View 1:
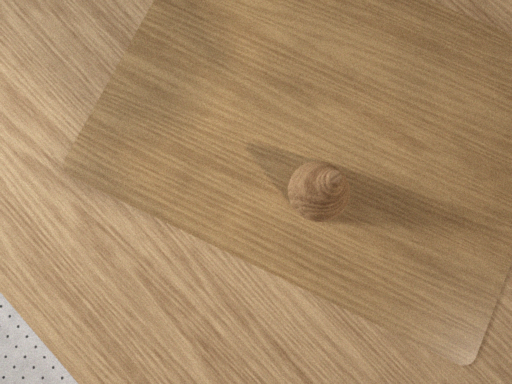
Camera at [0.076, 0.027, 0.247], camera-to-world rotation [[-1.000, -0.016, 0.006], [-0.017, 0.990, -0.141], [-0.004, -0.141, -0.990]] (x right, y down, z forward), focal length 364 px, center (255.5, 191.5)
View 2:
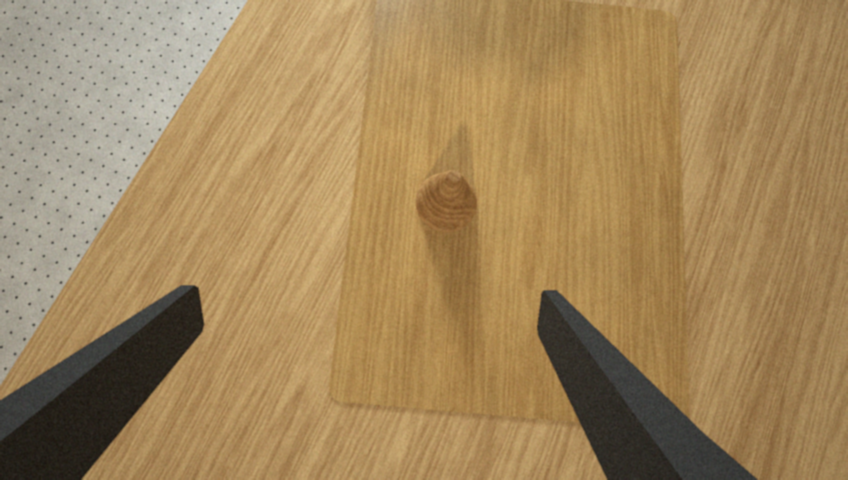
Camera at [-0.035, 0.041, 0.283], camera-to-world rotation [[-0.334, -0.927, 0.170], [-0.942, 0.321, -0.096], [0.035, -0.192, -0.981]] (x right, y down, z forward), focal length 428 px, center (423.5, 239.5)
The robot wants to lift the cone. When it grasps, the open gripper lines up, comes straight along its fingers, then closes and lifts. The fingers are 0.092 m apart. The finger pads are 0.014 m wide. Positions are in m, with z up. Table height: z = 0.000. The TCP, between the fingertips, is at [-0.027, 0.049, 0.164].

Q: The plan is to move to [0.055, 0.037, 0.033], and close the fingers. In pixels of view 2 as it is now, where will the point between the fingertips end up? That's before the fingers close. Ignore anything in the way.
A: [366, 180]

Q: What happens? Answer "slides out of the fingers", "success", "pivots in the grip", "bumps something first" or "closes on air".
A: bumps something first

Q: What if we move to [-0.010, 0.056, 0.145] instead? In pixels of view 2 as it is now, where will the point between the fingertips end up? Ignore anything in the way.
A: [340, 265]

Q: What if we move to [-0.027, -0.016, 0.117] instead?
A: [539, 256]
